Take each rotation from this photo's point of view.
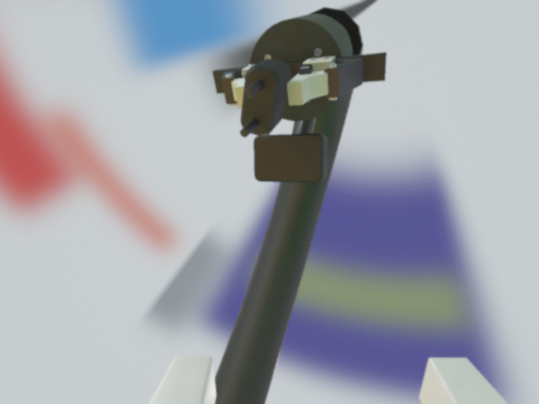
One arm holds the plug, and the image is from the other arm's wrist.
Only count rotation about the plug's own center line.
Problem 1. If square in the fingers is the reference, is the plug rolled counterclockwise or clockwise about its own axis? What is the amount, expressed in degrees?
17.3 degrees clockwise
